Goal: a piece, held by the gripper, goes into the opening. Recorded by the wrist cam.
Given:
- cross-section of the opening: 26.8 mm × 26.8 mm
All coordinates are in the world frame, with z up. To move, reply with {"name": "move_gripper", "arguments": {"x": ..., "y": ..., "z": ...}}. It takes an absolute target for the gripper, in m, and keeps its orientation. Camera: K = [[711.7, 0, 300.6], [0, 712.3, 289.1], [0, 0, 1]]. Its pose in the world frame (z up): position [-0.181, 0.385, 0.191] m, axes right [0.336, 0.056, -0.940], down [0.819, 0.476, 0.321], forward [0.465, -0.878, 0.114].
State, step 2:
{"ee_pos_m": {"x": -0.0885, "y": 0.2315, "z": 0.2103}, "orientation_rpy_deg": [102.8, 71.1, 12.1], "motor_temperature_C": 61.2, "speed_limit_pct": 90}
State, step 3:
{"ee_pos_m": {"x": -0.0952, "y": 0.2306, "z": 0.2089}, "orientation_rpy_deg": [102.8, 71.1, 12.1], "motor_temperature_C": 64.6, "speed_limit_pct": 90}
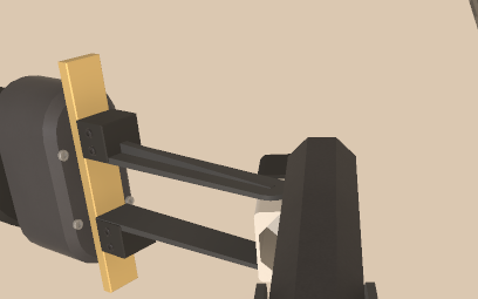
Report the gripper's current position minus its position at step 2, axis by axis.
{"x": -0.0067, "y": -0.0009, "z": -0.0014}
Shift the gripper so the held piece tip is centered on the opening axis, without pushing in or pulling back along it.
{"name": "move_gripper", "arguments": {"x": -0.0671, "y": 0.2292, "z": 0.2291}}
